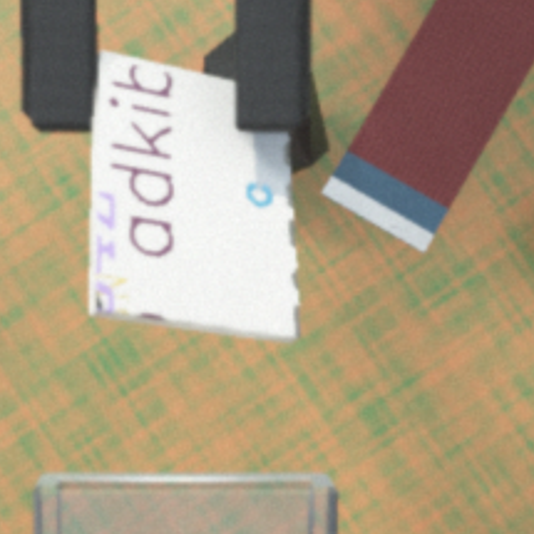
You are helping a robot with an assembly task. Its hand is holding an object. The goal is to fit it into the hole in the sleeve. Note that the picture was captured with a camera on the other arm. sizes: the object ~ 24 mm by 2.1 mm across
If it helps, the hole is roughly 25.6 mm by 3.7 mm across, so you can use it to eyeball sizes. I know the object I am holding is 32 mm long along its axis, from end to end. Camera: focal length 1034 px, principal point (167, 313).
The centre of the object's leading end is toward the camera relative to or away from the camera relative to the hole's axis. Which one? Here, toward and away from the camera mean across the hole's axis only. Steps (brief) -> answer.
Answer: Leading end at (198, 327), hole at (185, 483)
Gap along the axis ≈ 15.0 mm
Pushed straight in, it lands at (197, 464)
Its miss has a component of 18.6 px away from the camera
Scale that way ≈ 2.31 px/mm
Offset = 18.6 / 2.31 = 8.1 mm
So: Away
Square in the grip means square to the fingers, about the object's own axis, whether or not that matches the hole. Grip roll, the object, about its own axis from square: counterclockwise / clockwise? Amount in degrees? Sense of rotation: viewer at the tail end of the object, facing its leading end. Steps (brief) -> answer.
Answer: Across its leading end, its midline runs from (92, 313) to (296, 341)
Square in the fingers, that would run from (86, 328) to (309, 326)
So it's rolled about 22° counterclockwise
So: Counterclockwise, 22 deg
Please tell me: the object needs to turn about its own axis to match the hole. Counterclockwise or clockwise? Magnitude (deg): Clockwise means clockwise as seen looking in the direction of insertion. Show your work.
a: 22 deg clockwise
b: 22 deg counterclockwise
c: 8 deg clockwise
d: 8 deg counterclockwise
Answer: Across its leading end, its midline runs from (92, 313) to (296, 341)
Matched to the hole, that would run from (86, 328) to (309, 326)
So it's rolled about 22° counterclockwise
So: a
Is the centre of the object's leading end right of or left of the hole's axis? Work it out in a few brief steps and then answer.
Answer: Leading end at (198, 327), hole at (185, 483)
Gap along the axis ≈ 15.0 mm
Pushed straight in, it lands at (197, 464)
Its miss has a component of 12.6 px right
Scale that way ≈ 9.5 px/mm
Offset = 12.6 / 9.5 = 1.3 mm
So: Right
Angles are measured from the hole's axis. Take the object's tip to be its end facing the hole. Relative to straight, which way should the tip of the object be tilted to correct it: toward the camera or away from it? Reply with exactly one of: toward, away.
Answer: away
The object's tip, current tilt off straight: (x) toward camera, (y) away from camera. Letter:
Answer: x
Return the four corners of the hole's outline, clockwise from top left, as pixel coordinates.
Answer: (60, 478), (308, 478), (314, 488), (56, 488)
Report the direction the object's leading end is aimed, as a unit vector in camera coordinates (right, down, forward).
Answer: [0.01, 0.93, -0.37]
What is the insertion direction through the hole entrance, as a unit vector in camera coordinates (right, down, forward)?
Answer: [0.00, 1.00, 0.09]
